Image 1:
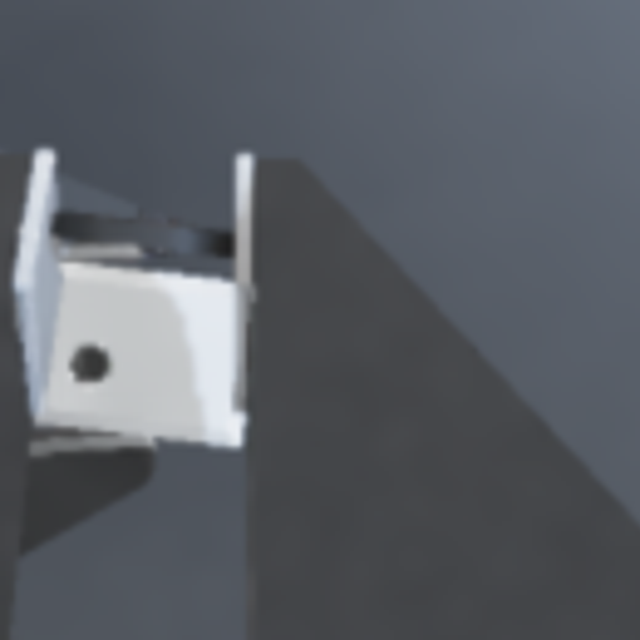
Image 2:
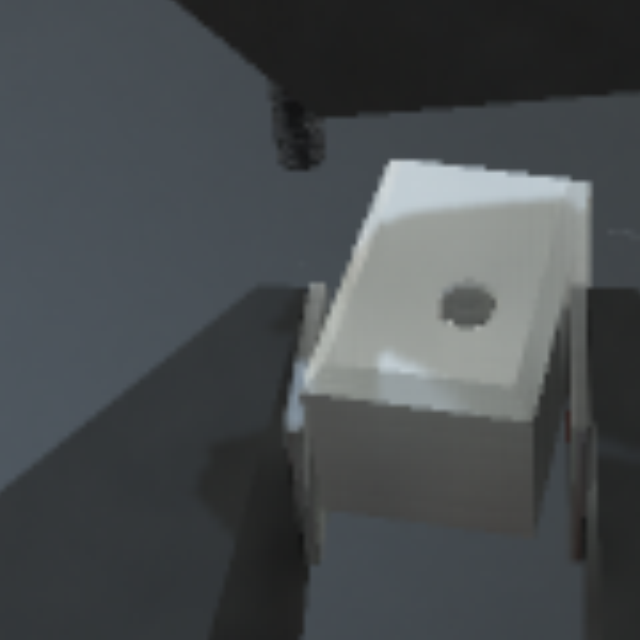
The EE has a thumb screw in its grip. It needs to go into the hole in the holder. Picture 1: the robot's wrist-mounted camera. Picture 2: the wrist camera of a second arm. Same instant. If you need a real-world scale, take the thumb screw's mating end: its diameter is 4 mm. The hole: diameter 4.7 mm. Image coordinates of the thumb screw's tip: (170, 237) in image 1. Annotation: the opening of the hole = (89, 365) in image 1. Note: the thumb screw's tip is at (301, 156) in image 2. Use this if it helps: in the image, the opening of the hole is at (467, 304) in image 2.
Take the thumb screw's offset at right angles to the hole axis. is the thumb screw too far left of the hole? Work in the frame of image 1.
no
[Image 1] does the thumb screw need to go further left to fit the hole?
yes
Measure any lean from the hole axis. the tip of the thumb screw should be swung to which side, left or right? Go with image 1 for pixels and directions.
left
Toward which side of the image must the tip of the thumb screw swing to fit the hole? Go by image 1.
Left
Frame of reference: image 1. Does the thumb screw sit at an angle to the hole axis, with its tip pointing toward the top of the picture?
yes
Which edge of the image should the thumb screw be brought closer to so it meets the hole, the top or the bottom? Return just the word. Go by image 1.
bottom
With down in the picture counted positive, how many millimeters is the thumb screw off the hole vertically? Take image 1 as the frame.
-14.4 mm
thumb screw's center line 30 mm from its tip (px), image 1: (142, 233)
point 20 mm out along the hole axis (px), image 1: (70, 372)
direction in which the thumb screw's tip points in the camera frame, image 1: [-0.05, 0.11, 0.99]
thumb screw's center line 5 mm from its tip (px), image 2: (297, 111)
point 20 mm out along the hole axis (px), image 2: (457, 112)
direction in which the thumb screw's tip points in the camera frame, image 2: [-0.08, 0.70, 0.71]
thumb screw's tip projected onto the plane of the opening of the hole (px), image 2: (310, 219)
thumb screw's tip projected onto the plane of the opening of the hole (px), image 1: (172, 240)
